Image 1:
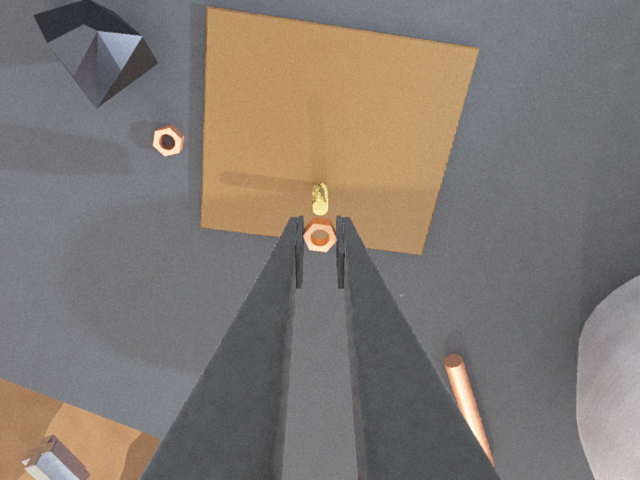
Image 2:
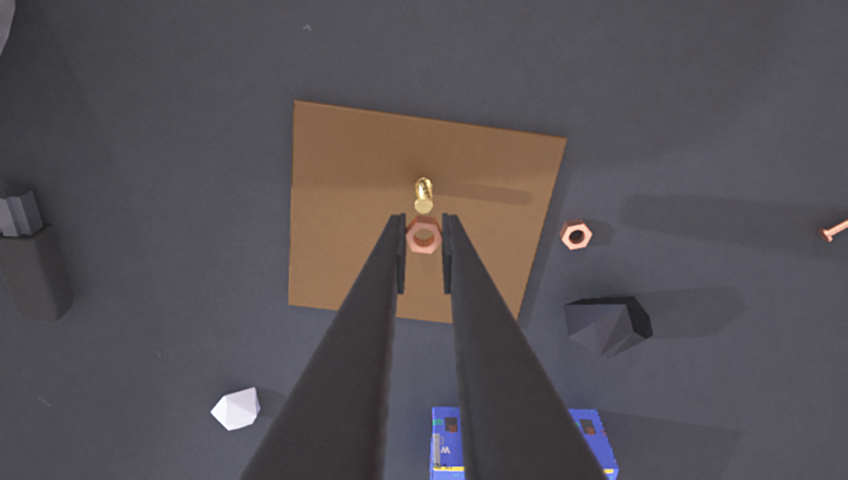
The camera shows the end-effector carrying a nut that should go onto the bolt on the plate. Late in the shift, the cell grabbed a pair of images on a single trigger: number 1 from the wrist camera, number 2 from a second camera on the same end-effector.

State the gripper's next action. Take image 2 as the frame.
It's lined up and straight, so slide it straight on.
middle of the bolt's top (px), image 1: (320, 208)
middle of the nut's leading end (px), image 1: (320, 230)
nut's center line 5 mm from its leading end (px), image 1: (320, 237)
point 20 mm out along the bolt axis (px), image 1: (320, 233)
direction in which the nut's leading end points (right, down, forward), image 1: [0.00, -0.47, 0.88]
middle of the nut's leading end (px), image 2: (423, 230)
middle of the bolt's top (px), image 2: (423, 206)
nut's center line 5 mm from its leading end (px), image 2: (423, 238)
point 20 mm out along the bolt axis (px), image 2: (423, 234)
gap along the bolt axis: 18 mm
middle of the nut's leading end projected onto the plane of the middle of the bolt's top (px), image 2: (423, 205)
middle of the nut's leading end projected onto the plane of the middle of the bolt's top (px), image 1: (320, 208)
